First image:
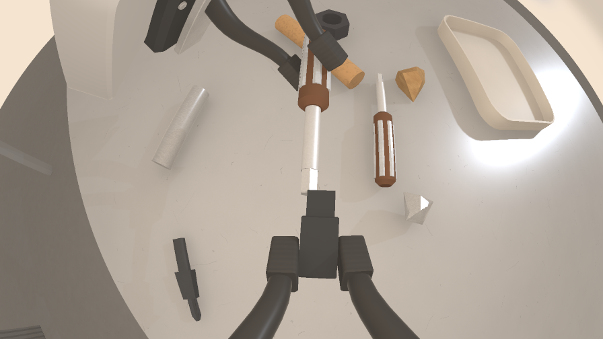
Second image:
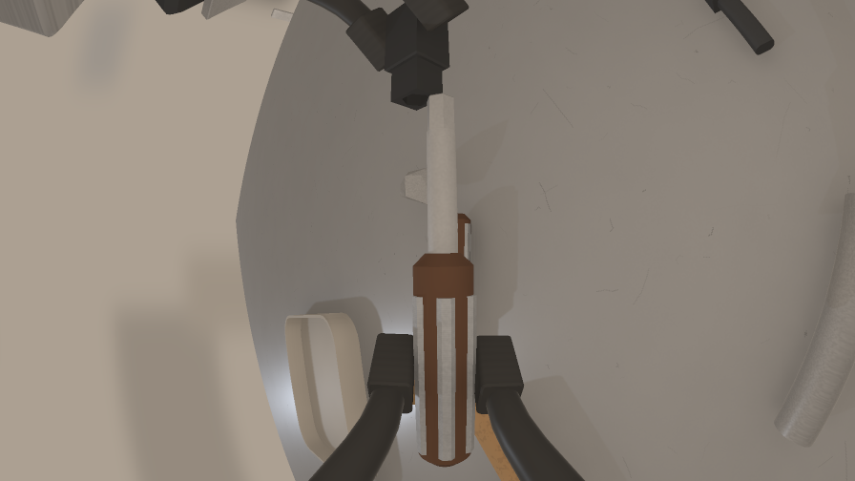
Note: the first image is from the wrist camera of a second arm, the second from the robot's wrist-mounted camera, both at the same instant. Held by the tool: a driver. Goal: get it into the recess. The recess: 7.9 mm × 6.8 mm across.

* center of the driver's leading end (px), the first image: (308,194)
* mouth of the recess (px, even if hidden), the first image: (321,193)
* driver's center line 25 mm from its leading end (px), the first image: (311,138)
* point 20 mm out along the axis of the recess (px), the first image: (323,146)
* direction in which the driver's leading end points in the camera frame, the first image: [-0.06, 0.95, -0.29]
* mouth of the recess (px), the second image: (416,100)
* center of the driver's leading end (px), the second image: (440,98)
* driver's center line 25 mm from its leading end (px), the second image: (442,189)
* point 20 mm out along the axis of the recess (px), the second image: (416,171)
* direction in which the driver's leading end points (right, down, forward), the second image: [-0.02, -1.00, 0.00]
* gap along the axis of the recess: 0 mm
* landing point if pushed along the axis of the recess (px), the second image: (440,97)
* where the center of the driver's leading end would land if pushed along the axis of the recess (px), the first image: (308,194)
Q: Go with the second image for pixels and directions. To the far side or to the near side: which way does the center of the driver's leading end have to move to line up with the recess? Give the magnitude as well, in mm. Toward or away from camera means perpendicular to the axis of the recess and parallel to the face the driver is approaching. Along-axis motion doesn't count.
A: far side, 1 mm
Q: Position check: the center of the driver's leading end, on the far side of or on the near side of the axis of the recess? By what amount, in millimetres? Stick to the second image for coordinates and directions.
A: near side, 1 mm
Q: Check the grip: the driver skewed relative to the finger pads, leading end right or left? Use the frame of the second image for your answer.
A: left
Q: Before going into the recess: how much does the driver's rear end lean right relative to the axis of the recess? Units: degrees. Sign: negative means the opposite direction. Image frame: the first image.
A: 0
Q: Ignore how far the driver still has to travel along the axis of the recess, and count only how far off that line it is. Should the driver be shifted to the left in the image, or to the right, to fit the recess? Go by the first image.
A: It should be shifted to the right.
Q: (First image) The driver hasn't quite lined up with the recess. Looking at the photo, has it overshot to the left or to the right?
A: It has overshot to the left.
